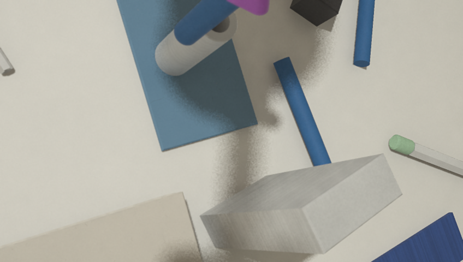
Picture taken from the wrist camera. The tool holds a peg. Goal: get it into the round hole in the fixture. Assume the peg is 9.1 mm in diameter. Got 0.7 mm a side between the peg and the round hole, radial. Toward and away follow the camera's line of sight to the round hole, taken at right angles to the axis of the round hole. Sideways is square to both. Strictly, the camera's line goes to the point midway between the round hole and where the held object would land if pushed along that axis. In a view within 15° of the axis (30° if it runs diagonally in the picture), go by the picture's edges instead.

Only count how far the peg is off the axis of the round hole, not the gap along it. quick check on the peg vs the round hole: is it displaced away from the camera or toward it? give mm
toward the camera, 18 mm
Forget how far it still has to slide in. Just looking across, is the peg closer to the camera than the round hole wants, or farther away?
closer
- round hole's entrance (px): (217, 19)
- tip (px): (185, 33)
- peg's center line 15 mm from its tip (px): (203, 17)
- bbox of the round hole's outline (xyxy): [205, 6, 229, 32]
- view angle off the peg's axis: 31°
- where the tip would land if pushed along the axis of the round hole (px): (179, 39)
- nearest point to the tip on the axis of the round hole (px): (224, 13)
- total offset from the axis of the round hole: 19 mm
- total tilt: 1°
